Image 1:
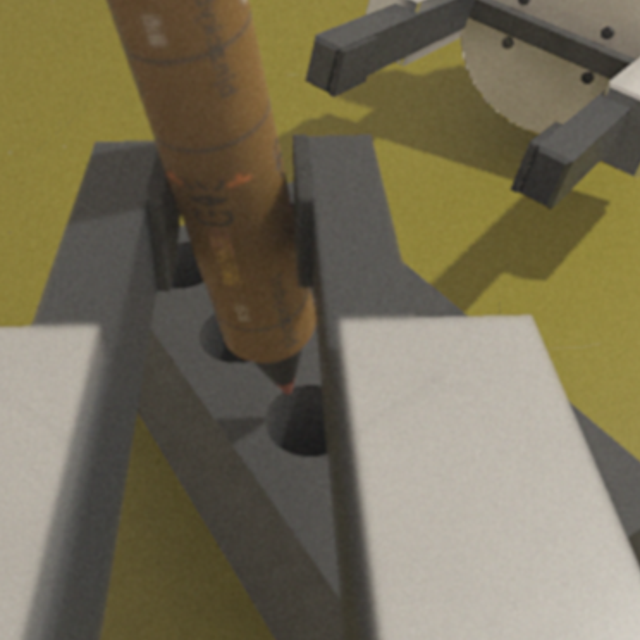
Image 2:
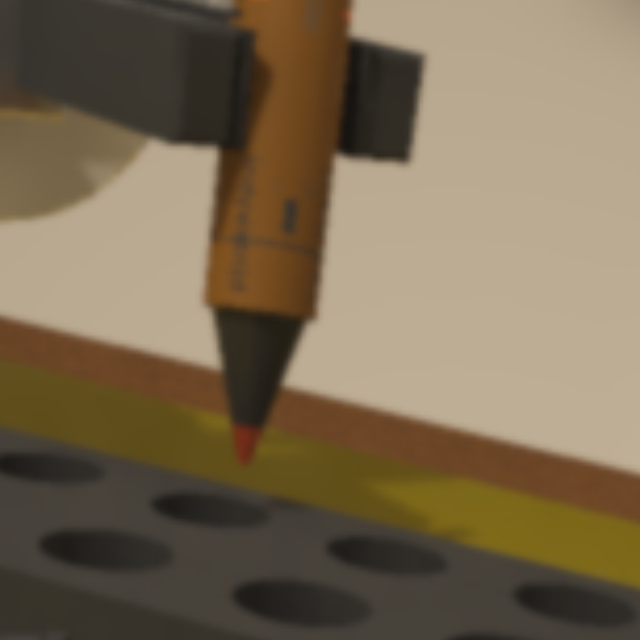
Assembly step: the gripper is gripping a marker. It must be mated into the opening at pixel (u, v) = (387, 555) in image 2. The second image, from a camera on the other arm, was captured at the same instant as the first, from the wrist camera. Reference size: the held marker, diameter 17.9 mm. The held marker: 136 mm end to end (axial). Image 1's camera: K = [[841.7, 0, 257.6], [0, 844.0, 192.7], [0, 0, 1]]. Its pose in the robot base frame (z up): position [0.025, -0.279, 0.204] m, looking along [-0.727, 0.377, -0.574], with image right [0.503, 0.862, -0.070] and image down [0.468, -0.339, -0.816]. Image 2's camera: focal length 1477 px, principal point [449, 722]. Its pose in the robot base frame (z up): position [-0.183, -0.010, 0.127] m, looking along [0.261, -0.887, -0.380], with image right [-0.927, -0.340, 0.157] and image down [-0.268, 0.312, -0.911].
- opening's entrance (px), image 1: [239, 333]
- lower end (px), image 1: [287, 390]
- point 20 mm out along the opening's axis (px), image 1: [232, 269]
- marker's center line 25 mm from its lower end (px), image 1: [267, 318]
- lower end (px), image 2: [243, 464]
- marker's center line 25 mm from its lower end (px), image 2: [260, 304]
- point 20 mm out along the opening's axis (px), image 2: [405, 429]
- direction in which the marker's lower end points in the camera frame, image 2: [-0.13, 0.97, 0.20]
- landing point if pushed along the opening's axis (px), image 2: [238, 511]
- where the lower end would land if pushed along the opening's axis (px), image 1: [289, 415]

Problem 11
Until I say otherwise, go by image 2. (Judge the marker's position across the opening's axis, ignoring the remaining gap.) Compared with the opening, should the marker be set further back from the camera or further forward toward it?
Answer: Further forward

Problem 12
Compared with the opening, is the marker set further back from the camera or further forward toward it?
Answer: Further back

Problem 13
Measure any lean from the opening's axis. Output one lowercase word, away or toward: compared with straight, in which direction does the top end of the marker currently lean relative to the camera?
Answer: away

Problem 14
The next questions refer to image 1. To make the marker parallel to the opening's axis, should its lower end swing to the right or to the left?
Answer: left

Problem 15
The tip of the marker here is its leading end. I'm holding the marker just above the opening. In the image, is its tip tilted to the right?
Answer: Yes
